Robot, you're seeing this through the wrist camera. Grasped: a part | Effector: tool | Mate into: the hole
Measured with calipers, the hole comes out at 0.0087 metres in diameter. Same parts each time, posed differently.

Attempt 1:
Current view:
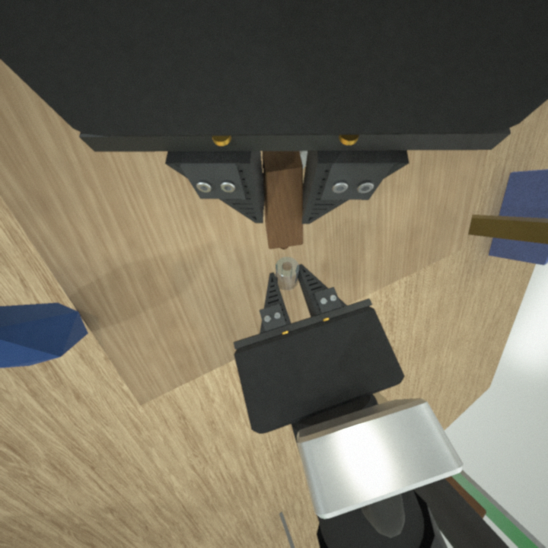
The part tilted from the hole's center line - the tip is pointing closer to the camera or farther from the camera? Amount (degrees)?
Farther, 11°

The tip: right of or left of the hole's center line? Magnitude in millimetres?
Left, 3 mm
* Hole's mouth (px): (287, 266)
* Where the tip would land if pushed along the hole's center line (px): (283, 264)
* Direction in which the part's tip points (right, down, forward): [0.07, 0.34, 0.94]

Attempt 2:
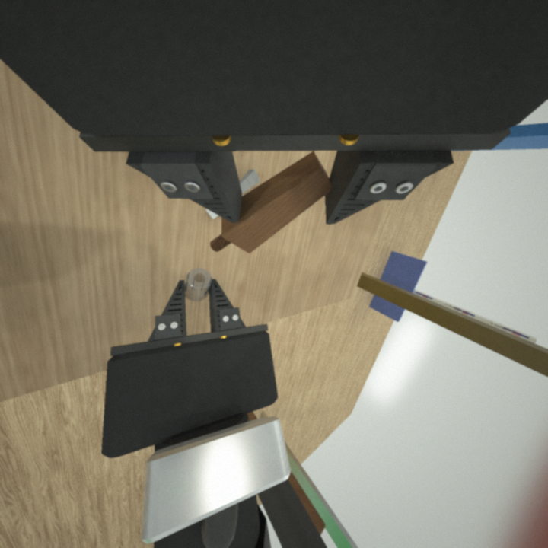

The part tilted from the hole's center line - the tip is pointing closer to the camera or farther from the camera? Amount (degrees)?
Closer, 7°

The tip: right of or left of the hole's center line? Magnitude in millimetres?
Right, 4 mm
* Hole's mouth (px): (199, 277)
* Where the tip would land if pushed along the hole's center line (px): (202, 285)
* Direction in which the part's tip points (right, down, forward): [-0.79, 0.41, 0.46]

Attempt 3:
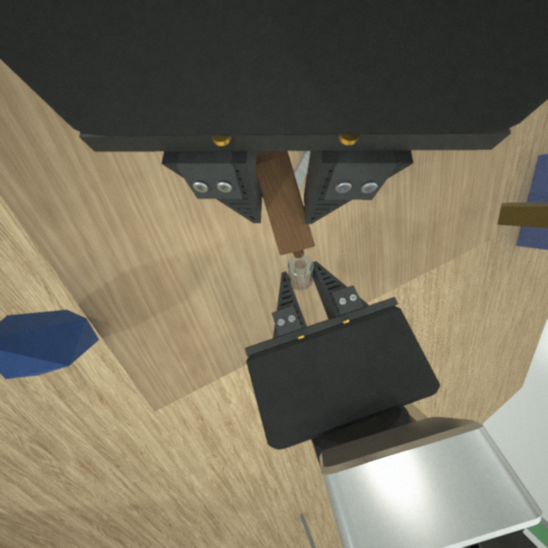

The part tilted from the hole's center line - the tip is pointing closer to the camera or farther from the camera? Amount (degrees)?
Farther, 1°

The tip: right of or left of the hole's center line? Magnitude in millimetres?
Left, 1 mm
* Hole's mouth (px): (300, 264)
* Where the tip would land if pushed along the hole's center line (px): (298, 264)
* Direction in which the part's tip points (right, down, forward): [0.27, 0.49, 0.83]

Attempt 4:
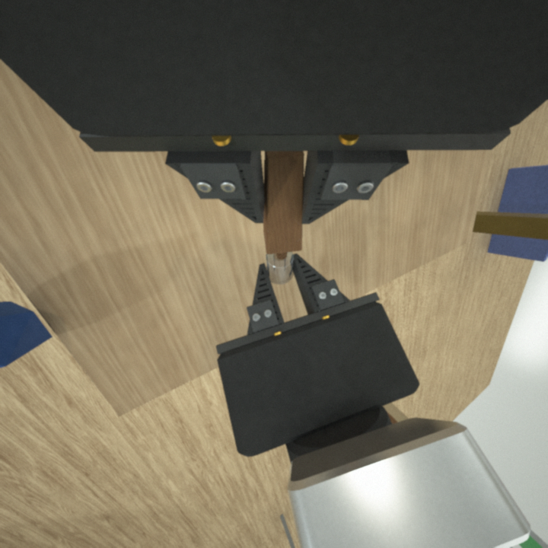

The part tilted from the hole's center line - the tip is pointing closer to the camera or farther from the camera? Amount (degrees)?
0°

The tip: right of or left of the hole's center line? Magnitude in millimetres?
Right, 1 mm
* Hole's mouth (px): (279, 255)
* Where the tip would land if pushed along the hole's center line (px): (281, 255)
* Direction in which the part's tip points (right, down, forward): [0.03, 0.51, 0.86]

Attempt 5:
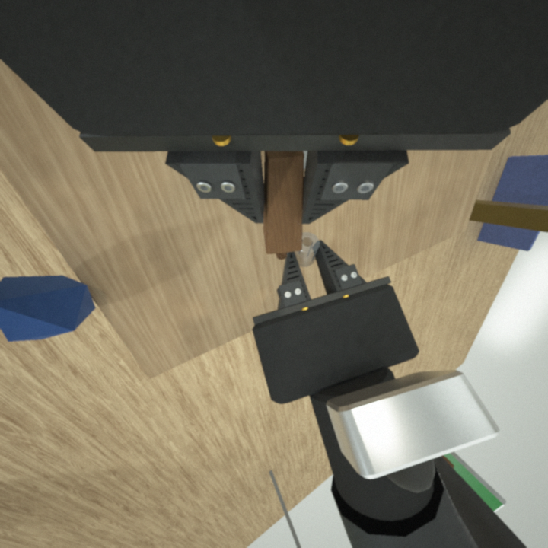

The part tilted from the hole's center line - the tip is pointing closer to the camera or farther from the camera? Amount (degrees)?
Closer, 5°

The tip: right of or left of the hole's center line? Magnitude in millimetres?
Left, 17 mm
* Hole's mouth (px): (307, 241)
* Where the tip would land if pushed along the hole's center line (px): (280, 262)
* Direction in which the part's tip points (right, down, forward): [0.03, 0.51, 0.86]

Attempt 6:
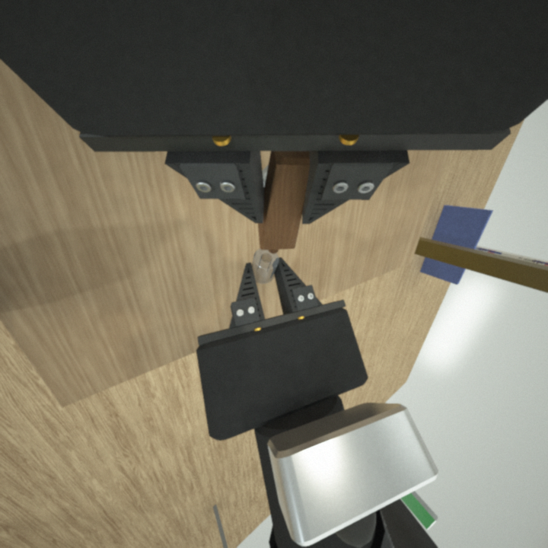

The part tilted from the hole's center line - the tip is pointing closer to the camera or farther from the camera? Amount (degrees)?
Farther, 6°

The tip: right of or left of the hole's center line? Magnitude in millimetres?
Right, 3 mm
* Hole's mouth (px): (266, 257)
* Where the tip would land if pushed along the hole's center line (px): (270, 257)
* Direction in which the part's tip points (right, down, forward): [-0.09, 0.41, 0.91]

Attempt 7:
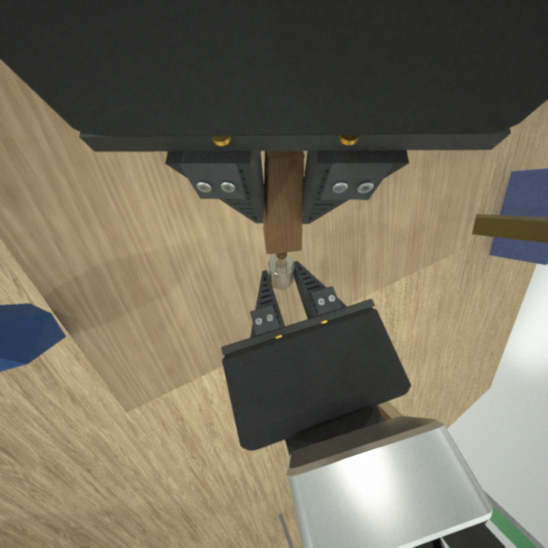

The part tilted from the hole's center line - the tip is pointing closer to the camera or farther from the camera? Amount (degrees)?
0°

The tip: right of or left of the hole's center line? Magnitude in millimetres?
0 mm
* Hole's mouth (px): (281, 263)
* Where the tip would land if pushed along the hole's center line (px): (281, 263)
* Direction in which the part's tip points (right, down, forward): [0.03, 0.51, 0.86]

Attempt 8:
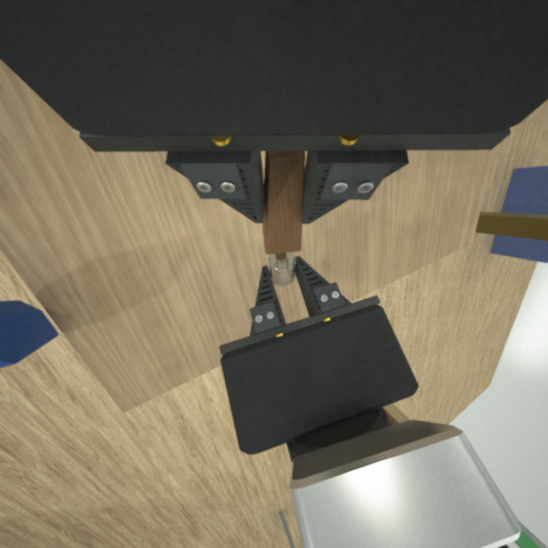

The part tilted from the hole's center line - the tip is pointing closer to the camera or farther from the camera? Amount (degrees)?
Closer, 1°

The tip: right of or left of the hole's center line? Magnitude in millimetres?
Left, 1 mm
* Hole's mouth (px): (282, 258)
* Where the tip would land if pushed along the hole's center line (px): (280, 258)
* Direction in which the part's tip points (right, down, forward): [0.01, 0.52, 0.85]
